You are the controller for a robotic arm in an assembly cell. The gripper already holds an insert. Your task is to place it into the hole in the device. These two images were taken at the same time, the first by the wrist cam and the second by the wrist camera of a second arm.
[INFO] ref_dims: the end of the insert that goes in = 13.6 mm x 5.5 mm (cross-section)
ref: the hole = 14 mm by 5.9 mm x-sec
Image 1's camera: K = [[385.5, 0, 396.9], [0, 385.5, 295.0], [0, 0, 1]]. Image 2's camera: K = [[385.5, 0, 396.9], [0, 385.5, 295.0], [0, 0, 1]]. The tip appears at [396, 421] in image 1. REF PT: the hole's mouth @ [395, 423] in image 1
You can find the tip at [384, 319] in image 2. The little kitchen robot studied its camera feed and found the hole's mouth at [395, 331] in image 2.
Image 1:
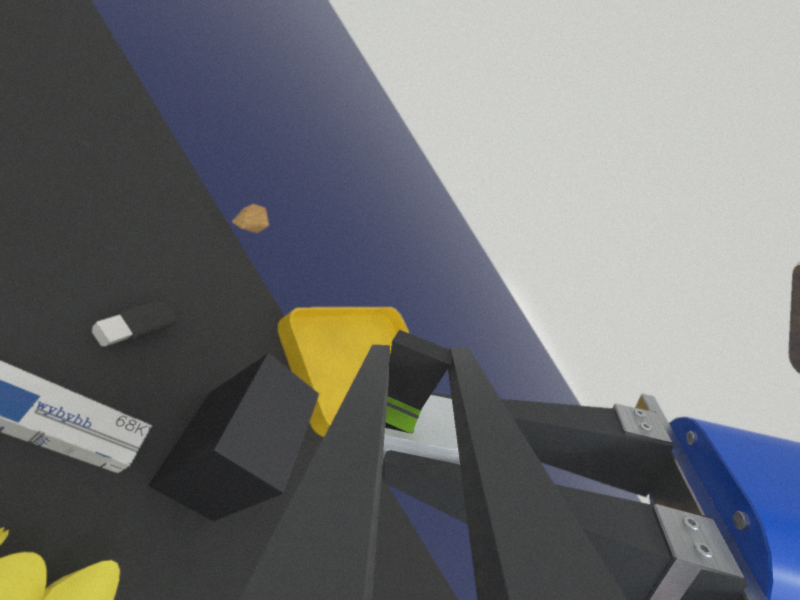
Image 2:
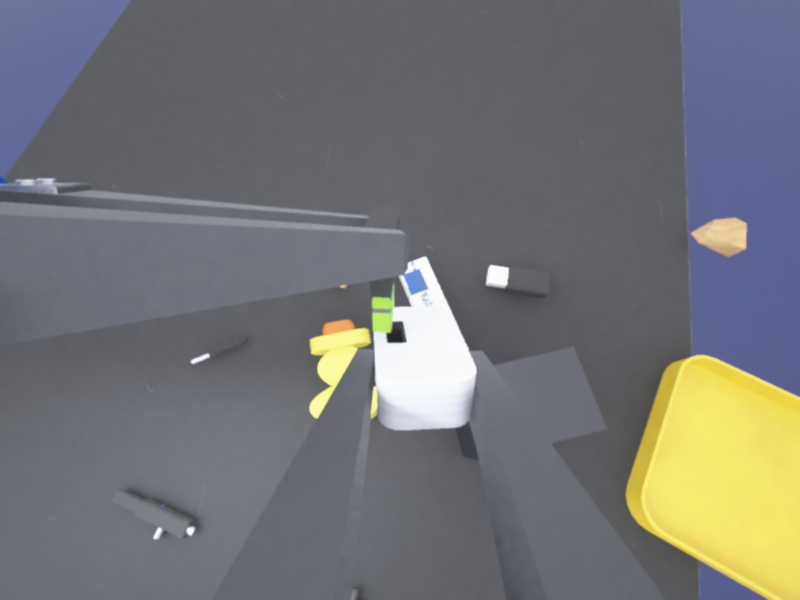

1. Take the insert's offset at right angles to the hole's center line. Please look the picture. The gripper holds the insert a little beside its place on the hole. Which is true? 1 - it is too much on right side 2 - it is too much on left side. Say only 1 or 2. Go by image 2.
2

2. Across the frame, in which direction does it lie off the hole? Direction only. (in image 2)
left

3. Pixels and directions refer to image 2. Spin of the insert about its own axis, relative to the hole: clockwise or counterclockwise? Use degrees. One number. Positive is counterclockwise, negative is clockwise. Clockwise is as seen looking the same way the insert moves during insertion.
-8

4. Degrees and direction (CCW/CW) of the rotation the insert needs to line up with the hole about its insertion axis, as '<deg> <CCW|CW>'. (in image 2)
8 CCW

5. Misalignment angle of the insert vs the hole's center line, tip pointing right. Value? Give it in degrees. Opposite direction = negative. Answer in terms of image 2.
0

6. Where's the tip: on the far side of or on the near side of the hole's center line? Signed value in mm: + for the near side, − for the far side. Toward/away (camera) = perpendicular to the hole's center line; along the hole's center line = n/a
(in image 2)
0.7

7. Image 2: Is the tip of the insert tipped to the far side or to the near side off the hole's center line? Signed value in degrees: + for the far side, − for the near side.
8

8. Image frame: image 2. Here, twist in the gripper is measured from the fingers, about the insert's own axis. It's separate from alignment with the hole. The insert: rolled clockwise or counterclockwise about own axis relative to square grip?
Clockwise
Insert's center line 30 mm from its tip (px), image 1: [420, 355]
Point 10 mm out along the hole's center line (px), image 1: [398, 402]
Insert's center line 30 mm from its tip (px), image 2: [382, 231]
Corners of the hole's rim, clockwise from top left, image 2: [385, 321], [402, 321], [406, 342], [387, 343]
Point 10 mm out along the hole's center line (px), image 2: [395, 303]
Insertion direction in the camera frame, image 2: [-0.01, 0.91, 0.42]
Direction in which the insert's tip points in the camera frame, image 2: [-0.01, 0.84, 0.54]
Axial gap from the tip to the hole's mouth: 4.7 mm
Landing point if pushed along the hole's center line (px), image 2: [384, 332]
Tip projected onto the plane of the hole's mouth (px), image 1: [394, 431]
